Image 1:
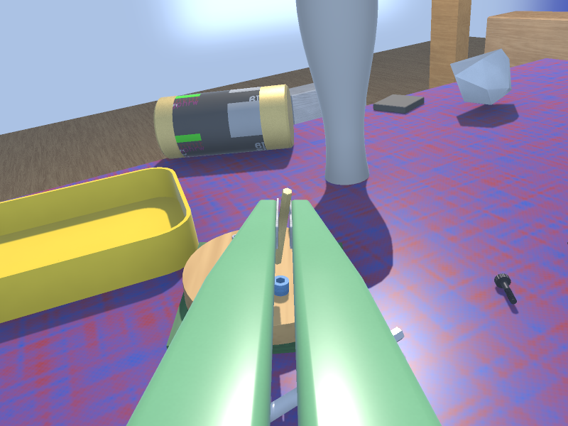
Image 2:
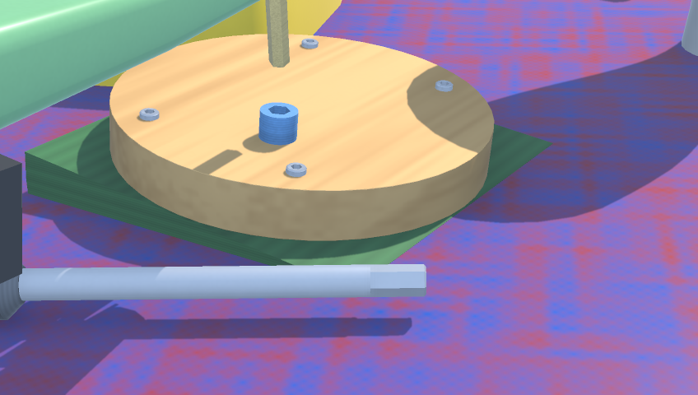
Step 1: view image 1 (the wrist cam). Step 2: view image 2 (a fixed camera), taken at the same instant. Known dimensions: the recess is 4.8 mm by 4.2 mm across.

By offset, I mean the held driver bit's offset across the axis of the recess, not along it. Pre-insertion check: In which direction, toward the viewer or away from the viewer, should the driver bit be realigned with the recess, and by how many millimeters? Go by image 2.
Toward the viewer, 2.0 mm
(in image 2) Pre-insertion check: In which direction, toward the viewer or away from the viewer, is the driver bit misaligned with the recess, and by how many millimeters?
Away from the viewer, 2.0 mm
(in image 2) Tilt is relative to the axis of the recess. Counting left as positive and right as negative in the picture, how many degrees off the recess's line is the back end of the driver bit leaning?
5°
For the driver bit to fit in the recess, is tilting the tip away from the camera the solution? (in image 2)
No
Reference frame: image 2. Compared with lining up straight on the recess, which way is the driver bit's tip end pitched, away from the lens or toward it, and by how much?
Away from the lens, 17°
